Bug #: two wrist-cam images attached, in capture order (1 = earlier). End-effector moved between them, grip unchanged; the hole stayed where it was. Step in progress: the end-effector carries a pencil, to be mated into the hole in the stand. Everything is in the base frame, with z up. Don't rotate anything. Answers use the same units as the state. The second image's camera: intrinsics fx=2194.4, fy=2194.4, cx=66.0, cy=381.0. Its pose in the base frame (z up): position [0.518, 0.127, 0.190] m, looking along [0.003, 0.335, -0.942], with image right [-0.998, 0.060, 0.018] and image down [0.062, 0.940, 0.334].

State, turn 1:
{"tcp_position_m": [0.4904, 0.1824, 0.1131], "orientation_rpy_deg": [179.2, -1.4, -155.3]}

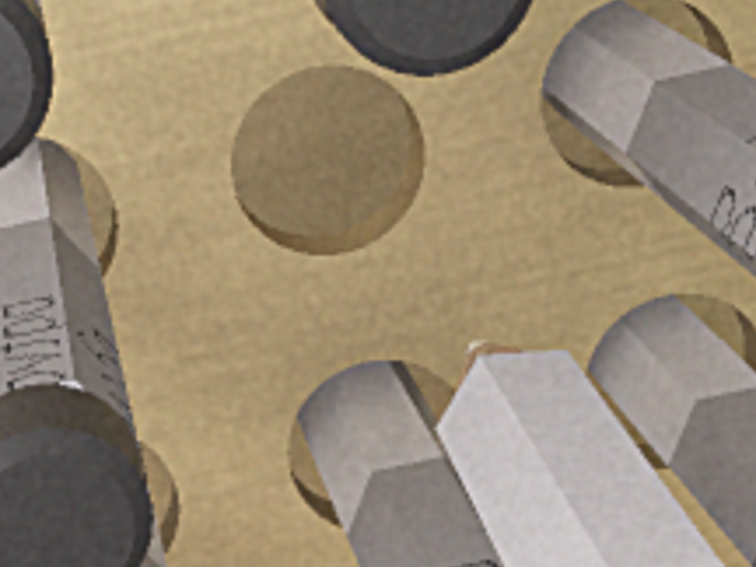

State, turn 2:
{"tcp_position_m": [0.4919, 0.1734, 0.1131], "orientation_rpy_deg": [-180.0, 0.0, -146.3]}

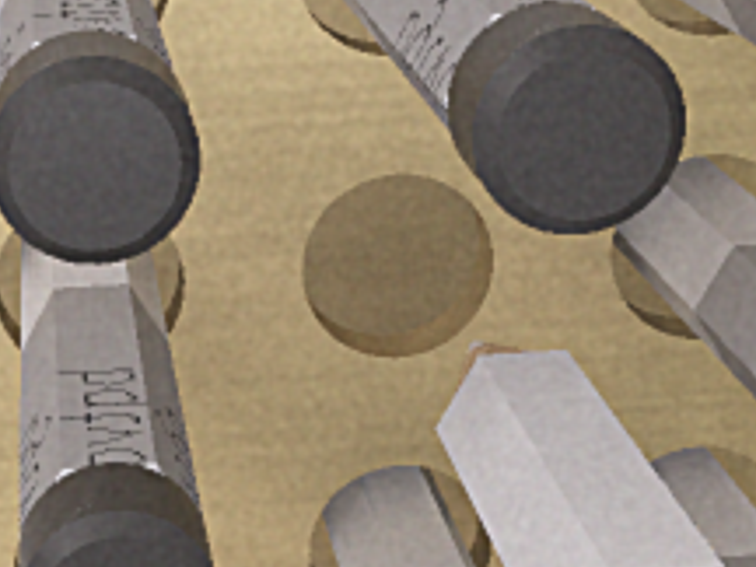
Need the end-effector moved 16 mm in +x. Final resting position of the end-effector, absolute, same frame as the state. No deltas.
[0.5079, 0.1734, 0.1131]
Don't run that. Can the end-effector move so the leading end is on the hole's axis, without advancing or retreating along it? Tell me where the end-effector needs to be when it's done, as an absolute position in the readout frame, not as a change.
[0.4934, 0.1744, 0.1131]
